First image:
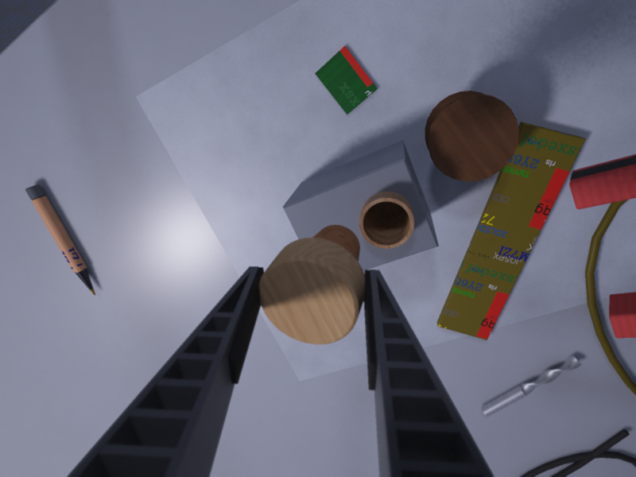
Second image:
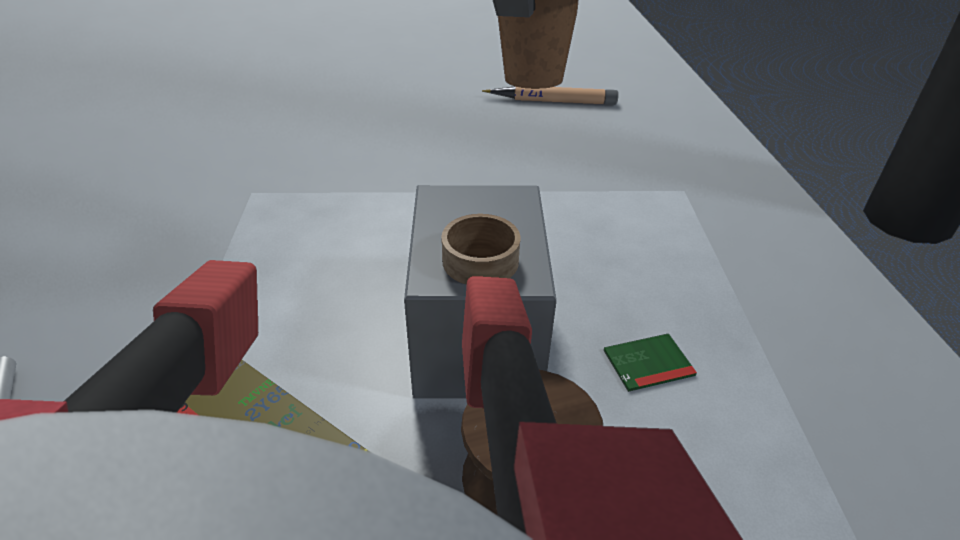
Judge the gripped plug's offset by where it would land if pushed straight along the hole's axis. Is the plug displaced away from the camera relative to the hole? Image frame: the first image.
No
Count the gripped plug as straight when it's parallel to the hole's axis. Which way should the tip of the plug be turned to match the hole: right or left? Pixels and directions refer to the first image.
Left
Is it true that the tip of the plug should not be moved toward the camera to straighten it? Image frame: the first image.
Yes
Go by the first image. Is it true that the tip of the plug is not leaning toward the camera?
No
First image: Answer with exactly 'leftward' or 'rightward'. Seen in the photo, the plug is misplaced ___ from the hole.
leftward
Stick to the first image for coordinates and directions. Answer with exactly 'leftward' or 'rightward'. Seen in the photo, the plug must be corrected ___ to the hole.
rightward
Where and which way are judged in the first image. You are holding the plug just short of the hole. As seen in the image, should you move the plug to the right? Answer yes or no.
Yes
